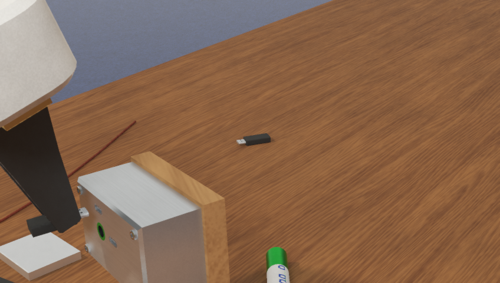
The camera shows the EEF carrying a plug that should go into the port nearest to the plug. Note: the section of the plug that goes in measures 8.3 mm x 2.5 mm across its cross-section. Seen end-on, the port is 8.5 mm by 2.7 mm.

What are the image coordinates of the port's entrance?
(98,209)

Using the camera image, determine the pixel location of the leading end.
(87,211)

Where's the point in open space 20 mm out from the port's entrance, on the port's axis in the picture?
(62,220)

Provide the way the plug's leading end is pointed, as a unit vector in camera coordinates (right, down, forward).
[0.89, -0.26, 0.38]

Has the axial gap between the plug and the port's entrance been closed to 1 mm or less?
No

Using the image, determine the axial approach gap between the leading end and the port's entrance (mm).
6.8 mm

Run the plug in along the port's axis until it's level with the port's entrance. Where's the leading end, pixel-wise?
(99,207)

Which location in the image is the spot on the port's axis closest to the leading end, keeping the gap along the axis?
(86,213)

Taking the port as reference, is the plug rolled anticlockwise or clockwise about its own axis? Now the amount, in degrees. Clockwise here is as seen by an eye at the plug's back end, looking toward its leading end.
Can't tell exactly from this view: somewhere between 5° clockwise and 25° anticlockwise. A closer look or another angle would help.

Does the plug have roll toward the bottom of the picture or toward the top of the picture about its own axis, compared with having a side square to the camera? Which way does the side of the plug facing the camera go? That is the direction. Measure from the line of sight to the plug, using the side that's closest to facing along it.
Down

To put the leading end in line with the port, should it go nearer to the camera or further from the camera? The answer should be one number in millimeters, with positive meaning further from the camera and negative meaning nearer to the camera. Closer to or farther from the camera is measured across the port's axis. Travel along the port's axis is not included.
2.0

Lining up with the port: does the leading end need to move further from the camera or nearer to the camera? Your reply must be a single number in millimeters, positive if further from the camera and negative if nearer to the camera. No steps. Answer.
2.0

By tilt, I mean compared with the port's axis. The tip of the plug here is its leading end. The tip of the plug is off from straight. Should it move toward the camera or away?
away

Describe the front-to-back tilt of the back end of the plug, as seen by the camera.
Leaning away from the camera

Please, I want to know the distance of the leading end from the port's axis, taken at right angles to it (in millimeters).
2.1 mm
